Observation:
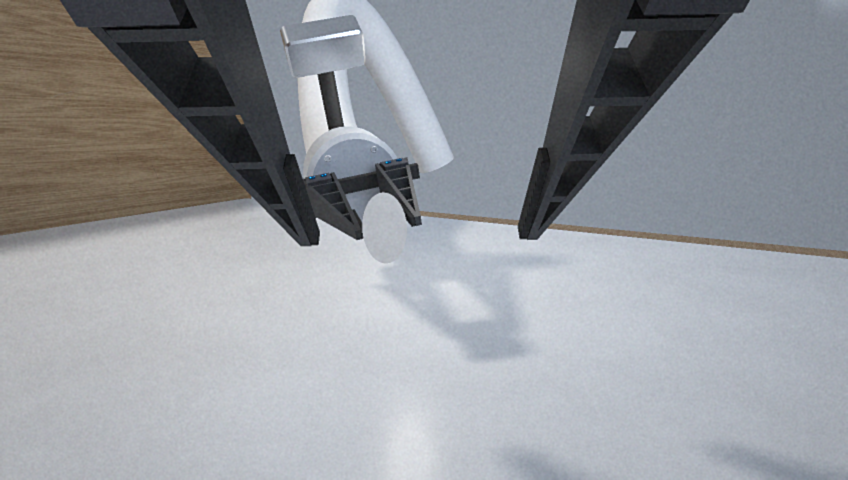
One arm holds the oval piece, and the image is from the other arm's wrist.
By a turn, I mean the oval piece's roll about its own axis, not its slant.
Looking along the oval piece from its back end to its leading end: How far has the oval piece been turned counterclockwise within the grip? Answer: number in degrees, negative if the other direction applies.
10
